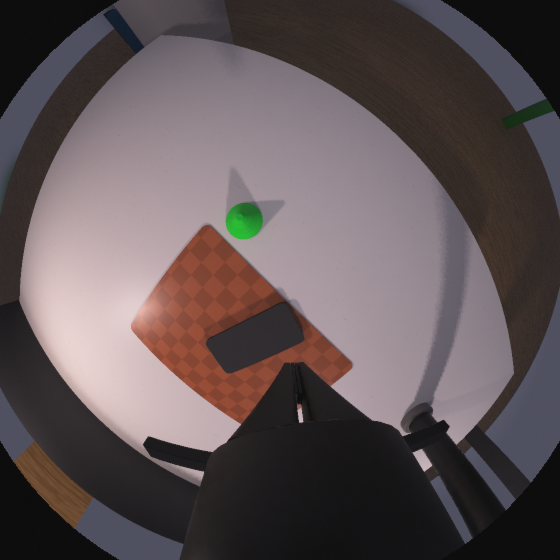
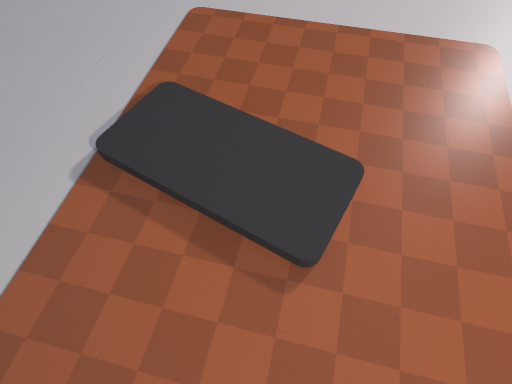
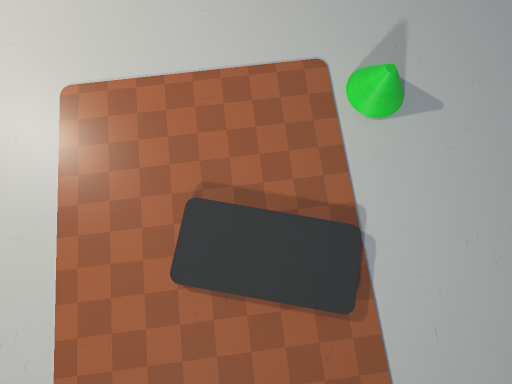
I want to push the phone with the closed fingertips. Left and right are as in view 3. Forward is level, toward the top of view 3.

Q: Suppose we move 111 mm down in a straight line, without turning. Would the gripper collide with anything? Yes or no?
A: No
